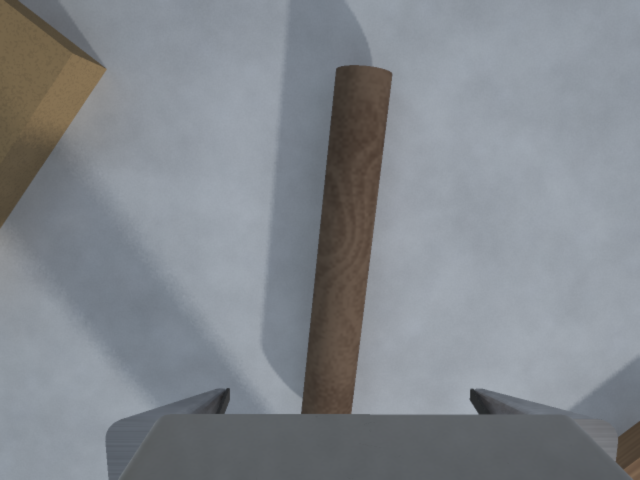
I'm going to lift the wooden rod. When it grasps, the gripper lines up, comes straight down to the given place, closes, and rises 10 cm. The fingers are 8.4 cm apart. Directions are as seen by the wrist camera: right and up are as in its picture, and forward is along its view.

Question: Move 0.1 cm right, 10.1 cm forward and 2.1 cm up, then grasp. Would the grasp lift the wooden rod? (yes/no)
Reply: yes

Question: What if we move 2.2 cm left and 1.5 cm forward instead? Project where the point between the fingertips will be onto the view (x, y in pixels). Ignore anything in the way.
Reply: [289, 380]

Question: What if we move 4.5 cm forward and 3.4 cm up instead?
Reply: [343, 284]
